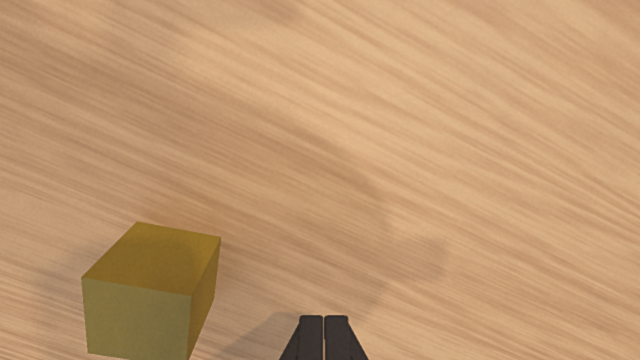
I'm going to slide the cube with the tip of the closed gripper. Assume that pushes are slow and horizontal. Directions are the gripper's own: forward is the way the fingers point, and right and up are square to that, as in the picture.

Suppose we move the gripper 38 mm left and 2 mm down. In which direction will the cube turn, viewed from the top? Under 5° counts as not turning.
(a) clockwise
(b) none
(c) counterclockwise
a
